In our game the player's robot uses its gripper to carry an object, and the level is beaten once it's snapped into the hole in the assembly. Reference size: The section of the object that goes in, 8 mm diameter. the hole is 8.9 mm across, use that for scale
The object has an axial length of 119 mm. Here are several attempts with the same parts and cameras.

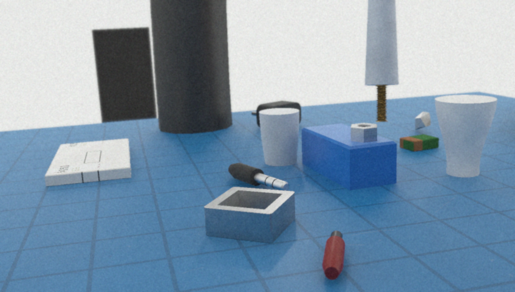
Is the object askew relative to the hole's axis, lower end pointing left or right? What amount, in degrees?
0°
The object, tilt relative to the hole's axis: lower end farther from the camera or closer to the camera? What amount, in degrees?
9° closer
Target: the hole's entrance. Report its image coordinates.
(363, 125)
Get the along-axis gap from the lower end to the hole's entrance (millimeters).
1.4

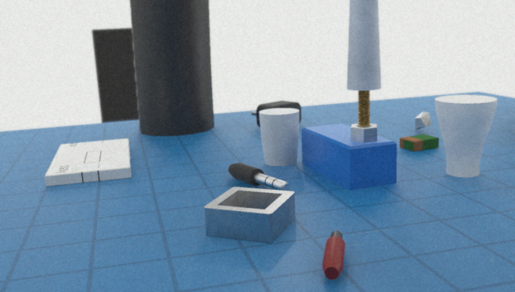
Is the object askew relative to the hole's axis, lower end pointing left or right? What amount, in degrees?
0°
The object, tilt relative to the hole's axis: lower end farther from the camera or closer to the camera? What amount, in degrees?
0°
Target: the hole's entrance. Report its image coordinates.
(363, 125)
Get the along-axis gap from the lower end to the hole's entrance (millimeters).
0.2

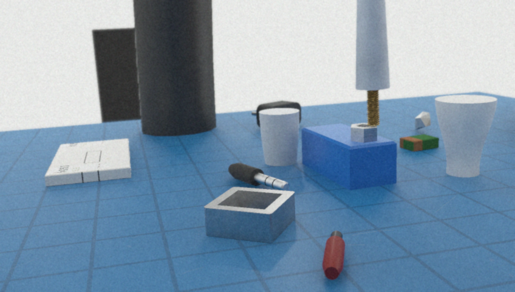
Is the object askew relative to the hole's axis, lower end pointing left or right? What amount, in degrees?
1° right
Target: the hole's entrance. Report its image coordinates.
(363, 125)
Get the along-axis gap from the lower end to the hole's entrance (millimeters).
0.2

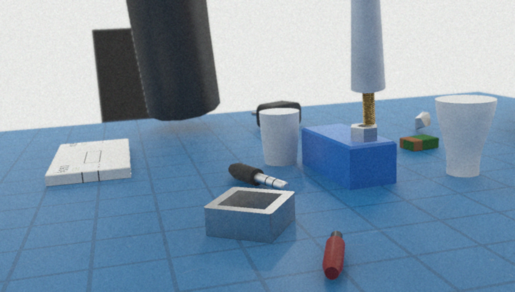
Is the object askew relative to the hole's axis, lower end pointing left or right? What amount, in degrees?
2° right
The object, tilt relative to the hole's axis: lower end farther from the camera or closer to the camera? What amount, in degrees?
9° farther
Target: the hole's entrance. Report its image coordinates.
(363, 125)
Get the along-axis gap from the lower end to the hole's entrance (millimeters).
1.0

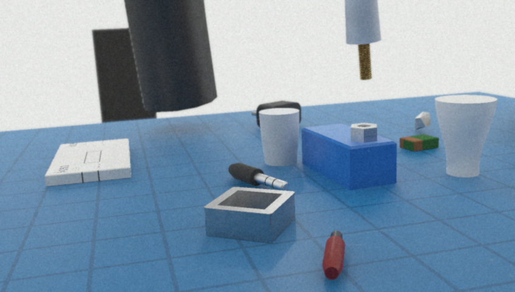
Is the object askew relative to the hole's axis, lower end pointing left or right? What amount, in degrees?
4° right
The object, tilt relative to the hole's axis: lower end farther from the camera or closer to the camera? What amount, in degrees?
7° farther
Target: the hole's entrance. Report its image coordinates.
(363, 125)
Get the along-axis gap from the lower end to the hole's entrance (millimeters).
29.2

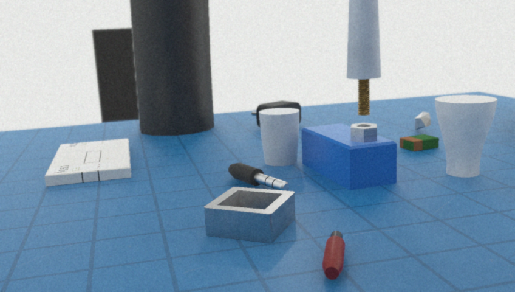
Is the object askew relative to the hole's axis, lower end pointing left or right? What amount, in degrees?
0°
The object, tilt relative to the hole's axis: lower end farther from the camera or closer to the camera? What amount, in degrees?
0°
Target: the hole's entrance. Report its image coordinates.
(363, 125)
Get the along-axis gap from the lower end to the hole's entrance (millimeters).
6.9

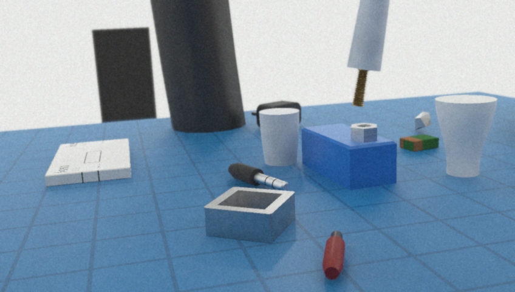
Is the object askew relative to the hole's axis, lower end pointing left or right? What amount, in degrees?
9° left
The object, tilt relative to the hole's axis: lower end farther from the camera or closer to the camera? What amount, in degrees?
4° closer
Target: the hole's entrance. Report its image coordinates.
(363, 125)
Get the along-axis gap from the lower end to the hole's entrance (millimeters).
12.1

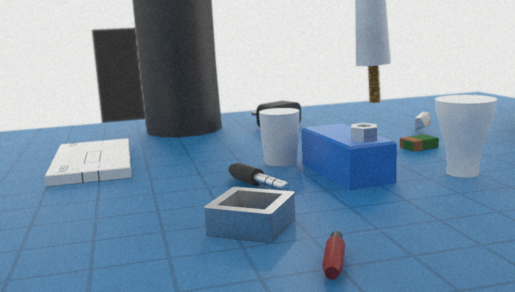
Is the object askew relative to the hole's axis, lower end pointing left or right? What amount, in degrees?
3° right
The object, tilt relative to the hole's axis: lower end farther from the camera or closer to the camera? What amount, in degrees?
1° closer
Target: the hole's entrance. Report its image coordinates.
(363, 125)
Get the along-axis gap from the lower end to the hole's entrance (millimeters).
14.8
